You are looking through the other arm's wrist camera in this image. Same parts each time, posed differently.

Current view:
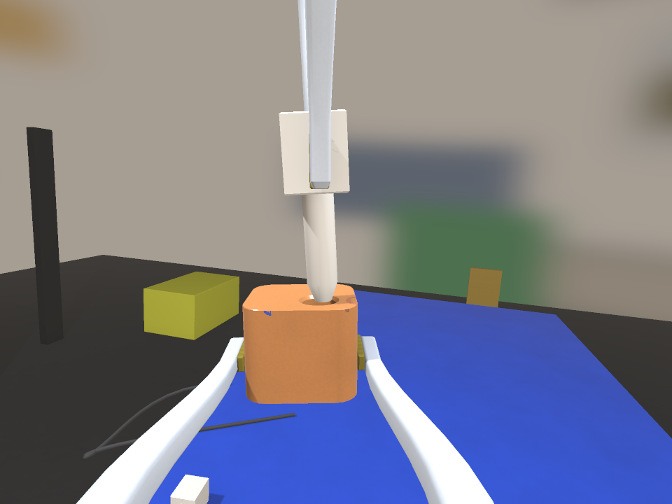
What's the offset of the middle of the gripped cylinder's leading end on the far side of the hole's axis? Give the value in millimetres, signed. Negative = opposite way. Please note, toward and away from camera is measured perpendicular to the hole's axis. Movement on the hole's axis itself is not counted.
-1
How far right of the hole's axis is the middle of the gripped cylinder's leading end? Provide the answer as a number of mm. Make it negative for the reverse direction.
1
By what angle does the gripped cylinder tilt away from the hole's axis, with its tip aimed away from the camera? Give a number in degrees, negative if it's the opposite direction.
1
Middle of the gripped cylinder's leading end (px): (323, 299)
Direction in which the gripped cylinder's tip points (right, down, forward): [0.05, 0.98, 0.18]

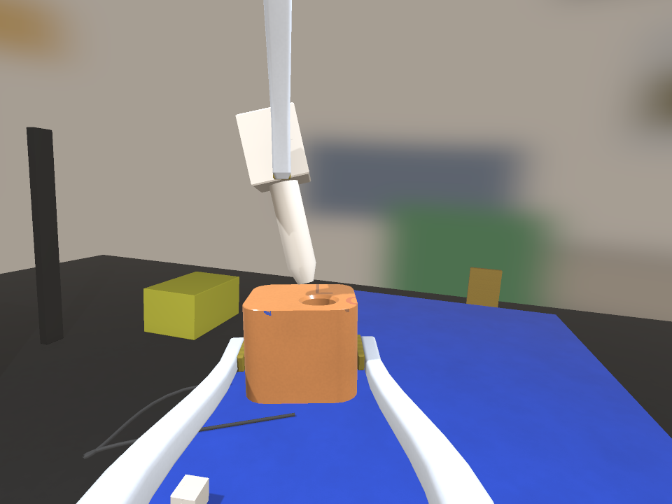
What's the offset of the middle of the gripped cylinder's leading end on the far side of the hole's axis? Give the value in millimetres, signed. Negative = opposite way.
7
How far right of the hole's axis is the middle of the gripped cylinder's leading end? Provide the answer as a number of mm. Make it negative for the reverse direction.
-5
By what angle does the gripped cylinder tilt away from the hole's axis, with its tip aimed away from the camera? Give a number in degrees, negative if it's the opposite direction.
-8
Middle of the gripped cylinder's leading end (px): (305, 282)
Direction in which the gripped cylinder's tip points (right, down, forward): [0.22, 0.98, 0.03]

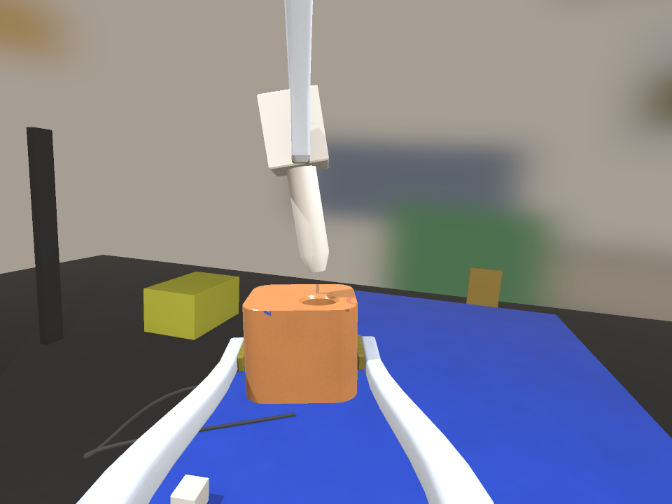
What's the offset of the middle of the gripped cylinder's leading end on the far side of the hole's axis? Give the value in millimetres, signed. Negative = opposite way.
5
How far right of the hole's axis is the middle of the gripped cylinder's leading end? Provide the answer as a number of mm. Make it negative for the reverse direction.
0
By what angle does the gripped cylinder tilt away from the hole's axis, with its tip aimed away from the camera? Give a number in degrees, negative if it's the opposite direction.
-6
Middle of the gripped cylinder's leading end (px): (317, 271)
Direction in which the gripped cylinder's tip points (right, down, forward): [0.16, 0.99, 0.05]
